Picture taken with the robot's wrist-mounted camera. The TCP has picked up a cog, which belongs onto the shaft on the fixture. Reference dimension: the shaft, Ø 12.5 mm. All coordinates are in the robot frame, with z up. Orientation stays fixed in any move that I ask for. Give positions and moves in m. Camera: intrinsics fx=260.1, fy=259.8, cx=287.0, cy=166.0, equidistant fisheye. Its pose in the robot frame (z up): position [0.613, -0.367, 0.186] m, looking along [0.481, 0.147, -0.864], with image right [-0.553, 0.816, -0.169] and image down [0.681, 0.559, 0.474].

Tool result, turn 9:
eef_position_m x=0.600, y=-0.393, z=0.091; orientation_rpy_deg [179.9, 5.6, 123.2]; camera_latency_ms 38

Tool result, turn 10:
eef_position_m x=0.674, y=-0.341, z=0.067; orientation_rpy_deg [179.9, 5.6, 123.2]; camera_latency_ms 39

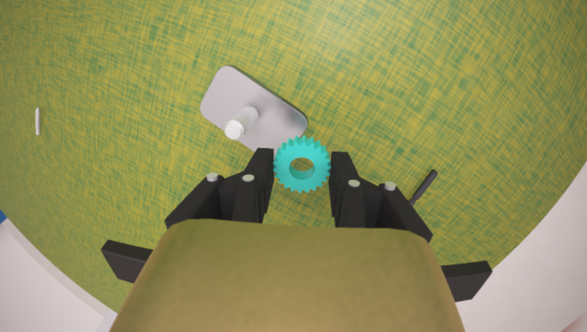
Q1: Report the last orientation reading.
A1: [179.9, 5.6, 123.2]
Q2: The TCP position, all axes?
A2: x=0.674, y=-0.341, z=0.067
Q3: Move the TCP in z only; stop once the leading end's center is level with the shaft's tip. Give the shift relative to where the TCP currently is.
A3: x=0.000, y=0.000, z=-0.004
